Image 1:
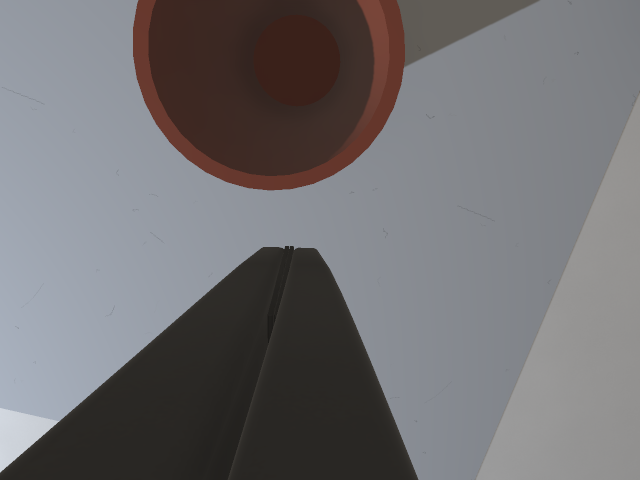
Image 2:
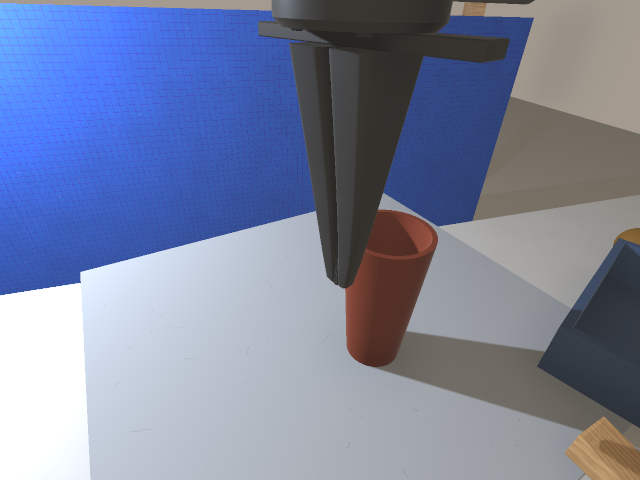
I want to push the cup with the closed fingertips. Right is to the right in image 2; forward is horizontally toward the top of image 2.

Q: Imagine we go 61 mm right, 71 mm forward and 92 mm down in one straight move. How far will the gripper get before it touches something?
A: About 22 mm
